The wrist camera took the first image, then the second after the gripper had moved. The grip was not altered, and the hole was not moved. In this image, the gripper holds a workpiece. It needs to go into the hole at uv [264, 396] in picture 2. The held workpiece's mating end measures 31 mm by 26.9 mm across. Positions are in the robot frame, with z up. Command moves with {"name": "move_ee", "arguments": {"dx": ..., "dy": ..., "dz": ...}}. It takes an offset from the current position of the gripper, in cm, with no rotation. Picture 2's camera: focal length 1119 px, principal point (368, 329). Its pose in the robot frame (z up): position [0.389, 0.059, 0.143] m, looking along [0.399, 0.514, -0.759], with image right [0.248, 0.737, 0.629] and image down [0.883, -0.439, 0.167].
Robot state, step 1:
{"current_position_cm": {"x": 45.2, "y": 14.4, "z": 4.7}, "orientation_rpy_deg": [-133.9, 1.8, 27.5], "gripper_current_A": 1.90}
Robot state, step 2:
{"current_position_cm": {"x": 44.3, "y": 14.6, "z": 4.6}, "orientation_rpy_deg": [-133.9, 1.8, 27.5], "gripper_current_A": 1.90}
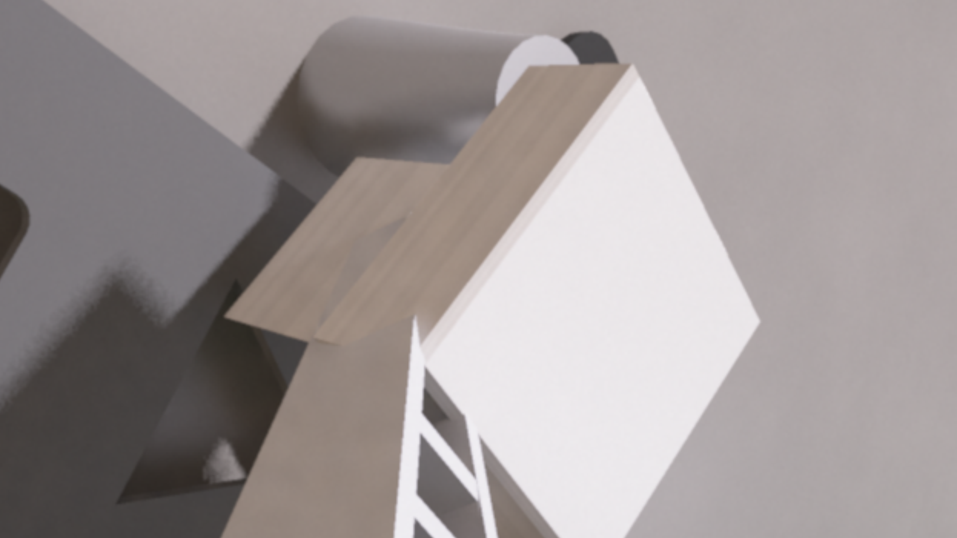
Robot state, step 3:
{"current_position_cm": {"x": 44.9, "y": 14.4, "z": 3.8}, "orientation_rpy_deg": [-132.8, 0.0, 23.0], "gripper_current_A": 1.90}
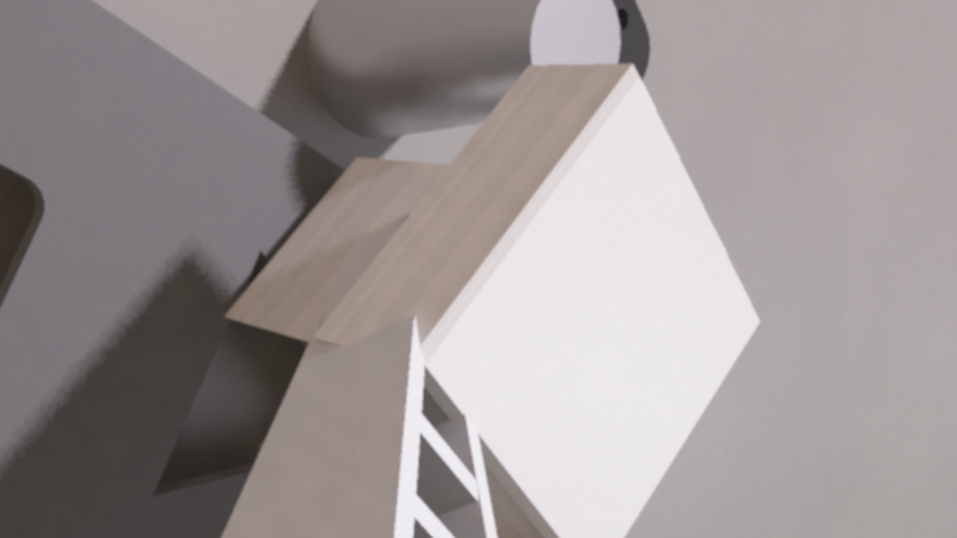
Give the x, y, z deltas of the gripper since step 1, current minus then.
{"x": -0.3, "y": 0.0, "z": -0.9}

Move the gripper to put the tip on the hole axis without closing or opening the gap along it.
{"name": "move_ee", "arguments": {"dx": 1.3, "dy": -1.5, "dz": 0.0}}

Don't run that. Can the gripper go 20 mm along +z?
{"name": "move_ee", "arguments": {"dx": 0.0, "dy": 0.0, "dz": 2.0}}
